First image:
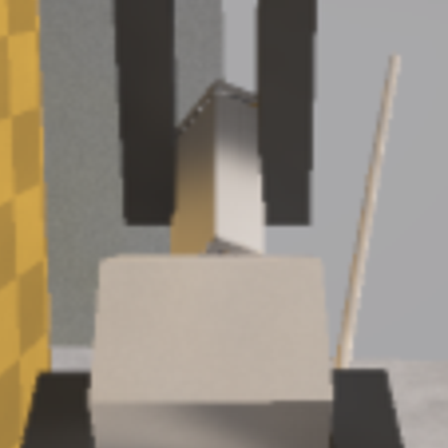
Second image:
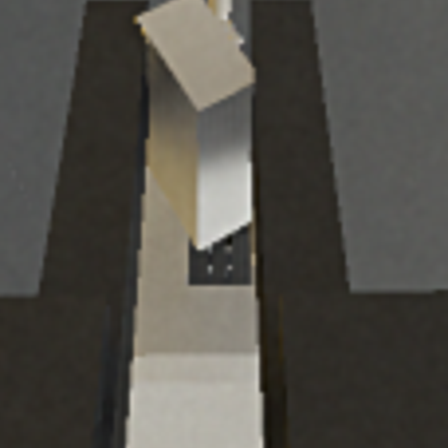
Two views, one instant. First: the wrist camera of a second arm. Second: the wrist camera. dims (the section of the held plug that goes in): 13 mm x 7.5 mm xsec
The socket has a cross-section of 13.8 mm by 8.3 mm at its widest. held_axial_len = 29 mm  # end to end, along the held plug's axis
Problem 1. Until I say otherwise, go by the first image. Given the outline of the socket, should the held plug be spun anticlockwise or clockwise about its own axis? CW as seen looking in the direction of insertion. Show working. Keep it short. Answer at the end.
Across its tip, its midline runs from (192, 262) to (240, 278)
Matched to the socket, that would run from (189, 270) to (243, 270)
So it's rolled about 30° anticlockwise
Answer: Clockwise
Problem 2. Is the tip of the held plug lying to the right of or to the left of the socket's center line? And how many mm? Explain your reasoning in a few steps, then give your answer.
Tip at (216, 270), socket at (237, 325)
Gap along the axis ≈ 8.8 mm
Pushed straight in, it lands at (216, 325)
Its miss has a component of 21.0 px to the left
Scale that way ≈ 7.6 px/mm
Offset = 21.0 / 7.6 = 2.8 mm
Answer: 2.8 mm left
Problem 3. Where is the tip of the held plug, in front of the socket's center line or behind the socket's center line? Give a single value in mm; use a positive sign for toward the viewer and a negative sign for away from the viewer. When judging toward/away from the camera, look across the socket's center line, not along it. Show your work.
The first image: tip at (216, 270), socket at (237, 325)
The second image: tip at (198, 195), socket at (219, 233)
Let g be the gap along the axis, d the offset away from the first image's camera, and s the offset to the right in the first image
s ≈ -2.8 mm
In the first image it looks 7.4 mm out along the axis: 0.83 g - 0.55 d - 0.01 s = 7.4
In the second image it looks 4.4 mm out along the axis: 0.51 g + 0.86 d + 0.01 s = 4.4
Solving: g = 8.8 mm, d = -0.1 mm
Answer: 0.1
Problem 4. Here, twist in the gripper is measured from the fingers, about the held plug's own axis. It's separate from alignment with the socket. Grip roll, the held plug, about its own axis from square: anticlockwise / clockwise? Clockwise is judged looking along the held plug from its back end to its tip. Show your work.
Across its tip, its midline runs from (192, 262) to (240, 278)
Square in the fingers, that would run from (189, 270) to (243, 270)
So it's rolled about 30° anticlockwise
Answer: Anticlockwise
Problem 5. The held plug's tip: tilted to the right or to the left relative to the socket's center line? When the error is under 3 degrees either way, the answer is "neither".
neither
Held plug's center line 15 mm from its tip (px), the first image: (216, 185)
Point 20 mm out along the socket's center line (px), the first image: (235, 206)
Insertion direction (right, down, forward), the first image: [0.00, 0.67, -0.74]
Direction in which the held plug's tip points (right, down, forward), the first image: [0.00, 0.67, -0.74]
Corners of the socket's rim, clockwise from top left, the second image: (189, 185), (250, 184), (253, 285), (187, 286)
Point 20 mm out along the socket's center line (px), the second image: (220, 140)
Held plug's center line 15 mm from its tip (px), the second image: (197, 121)
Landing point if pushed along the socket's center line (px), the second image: (198, 234)
